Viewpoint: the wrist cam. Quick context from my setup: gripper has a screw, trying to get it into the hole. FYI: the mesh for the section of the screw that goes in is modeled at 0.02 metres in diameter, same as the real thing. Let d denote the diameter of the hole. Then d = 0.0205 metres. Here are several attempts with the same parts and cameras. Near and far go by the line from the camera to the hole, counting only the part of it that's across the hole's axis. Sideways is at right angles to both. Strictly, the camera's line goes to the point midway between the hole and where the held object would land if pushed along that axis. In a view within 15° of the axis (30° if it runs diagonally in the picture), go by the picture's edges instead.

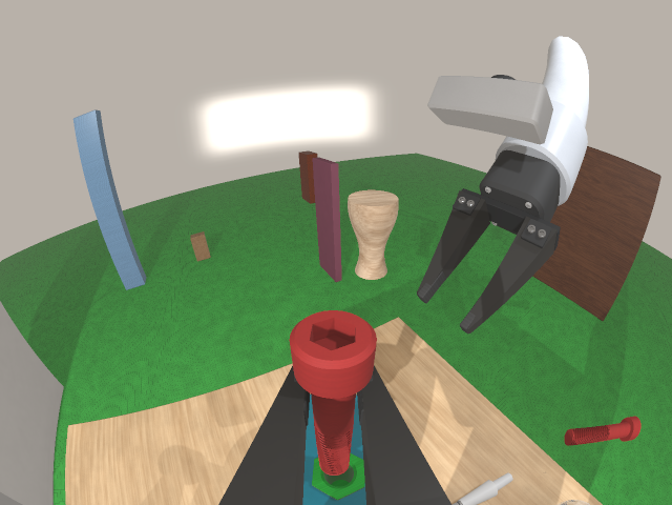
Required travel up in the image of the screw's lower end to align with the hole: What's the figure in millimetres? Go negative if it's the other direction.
-4
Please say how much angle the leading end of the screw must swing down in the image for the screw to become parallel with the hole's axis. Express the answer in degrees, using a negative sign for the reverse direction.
-6
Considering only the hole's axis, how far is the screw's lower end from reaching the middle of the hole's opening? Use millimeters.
Can't tell exactly when looking along the axis: roughly 7 to 28 mm. A side view would settle it.

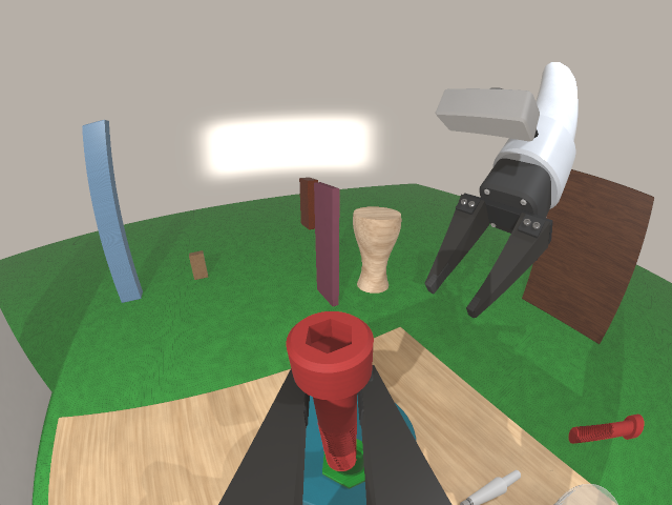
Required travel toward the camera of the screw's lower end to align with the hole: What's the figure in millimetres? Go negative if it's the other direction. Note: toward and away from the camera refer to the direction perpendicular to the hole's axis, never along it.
0
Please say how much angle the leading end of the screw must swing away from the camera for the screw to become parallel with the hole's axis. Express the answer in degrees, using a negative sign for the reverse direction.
-2
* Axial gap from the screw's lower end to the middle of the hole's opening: 1 mm

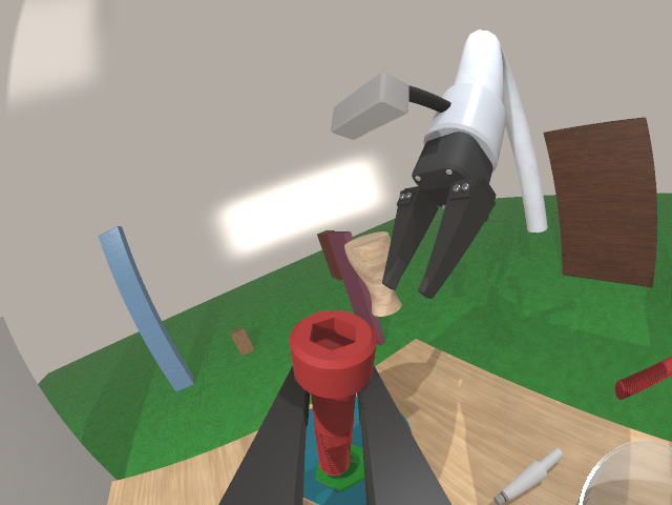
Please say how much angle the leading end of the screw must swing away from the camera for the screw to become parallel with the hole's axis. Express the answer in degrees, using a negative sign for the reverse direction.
-18
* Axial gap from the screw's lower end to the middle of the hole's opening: 4 mm

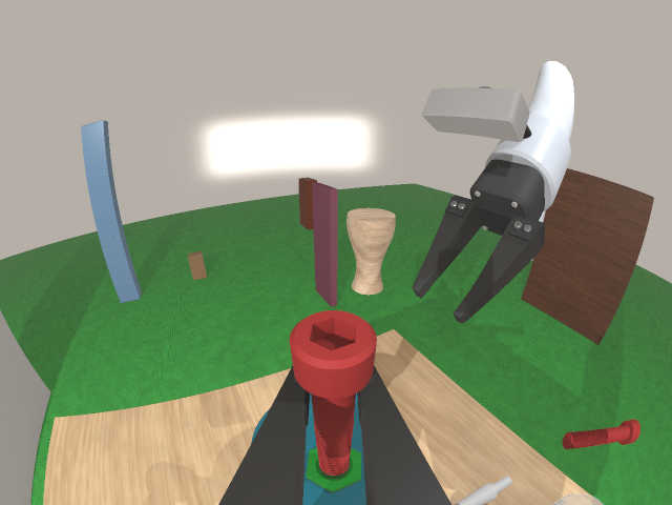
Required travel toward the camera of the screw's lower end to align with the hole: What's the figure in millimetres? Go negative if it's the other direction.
0
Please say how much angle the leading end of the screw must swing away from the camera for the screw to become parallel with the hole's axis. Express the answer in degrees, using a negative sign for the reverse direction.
0
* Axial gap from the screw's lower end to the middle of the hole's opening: 3 mm

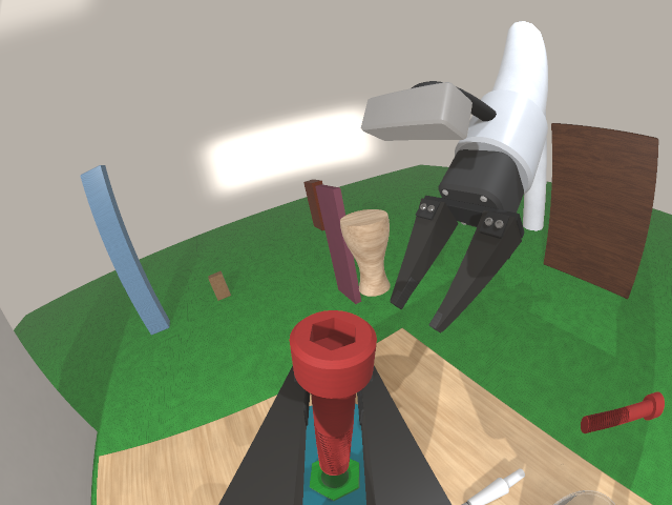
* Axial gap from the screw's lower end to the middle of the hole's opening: 24 mm

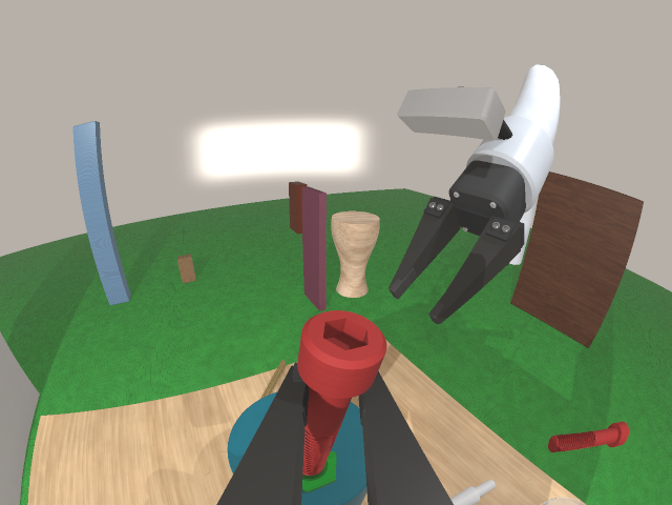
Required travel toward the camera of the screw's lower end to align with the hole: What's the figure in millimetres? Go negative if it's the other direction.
0
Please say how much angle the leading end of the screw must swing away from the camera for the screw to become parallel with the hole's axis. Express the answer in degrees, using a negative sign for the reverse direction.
-2
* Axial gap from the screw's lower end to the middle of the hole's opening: 3 mm

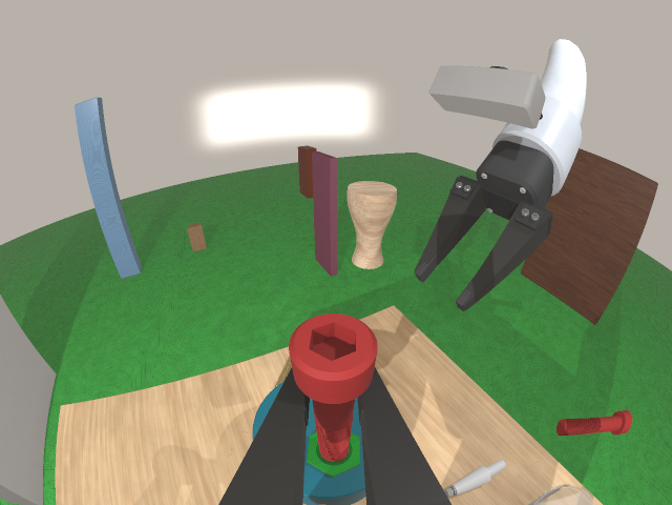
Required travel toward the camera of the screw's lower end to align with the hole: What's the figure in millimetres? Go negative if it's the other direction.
0
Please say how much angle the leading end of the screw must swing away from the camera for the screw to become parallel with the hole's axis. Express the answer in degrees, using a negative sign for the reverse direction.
0
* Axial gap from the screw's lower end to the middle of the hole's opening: 0 mm

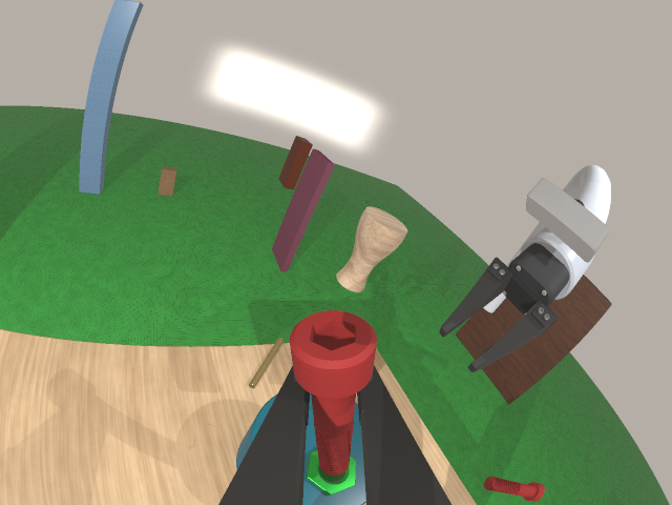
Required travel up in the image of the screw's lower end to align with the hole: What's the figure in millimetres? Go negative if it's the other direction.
0
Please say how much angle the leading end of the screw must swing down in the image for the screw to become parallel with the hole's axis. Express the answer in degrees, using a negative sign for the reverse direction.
-6
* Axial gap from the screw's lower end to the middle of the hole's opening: 14 mm
